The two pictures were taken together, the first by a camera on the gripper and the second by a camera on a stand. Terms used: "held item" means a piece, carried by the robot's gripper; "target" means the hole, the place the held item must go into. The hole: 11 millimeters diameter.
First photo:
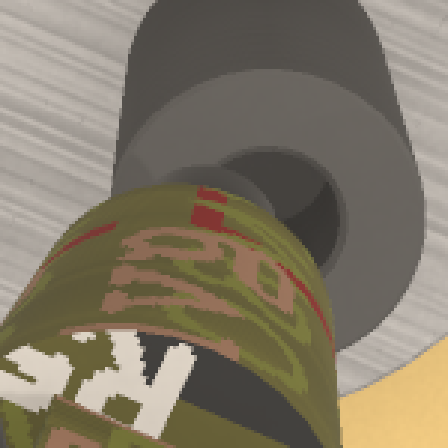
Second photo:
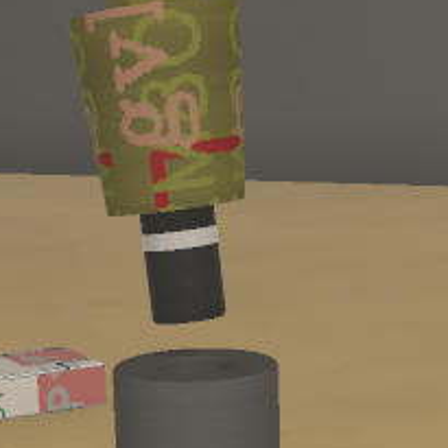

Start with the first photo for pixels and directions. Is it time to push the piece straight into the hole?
No. Tilt the piece's tail end 6° right and 3° closer to the camera, pivoting on its tip. Move the piece 4.5 mm right and 1.5 mm farther from the camera. Then push it straight in.
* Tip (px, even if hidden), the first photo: [205, 232]
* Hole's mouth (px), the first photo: [266, 223]
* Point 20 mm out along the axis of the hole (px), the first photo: [273, 321]
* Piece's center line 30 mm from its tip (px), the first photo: [156, 418]
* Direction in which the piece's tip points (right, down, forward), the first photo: [0.16, -0.34, 0.93]
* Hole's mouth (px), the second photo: [195, 364]
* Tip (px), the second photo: [189, 318]
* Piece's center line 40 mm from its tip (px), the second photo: [155, 35]
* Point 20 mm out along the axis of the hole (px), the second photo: [190, 224]
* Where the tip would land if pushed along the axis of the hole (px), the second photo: [190, 357]
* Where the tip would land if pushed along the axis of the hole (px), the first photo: [205, 207]

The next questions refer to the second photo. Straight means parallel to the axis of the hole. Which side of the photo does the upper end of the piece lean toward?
The left.

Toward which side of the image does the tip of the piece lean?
Right
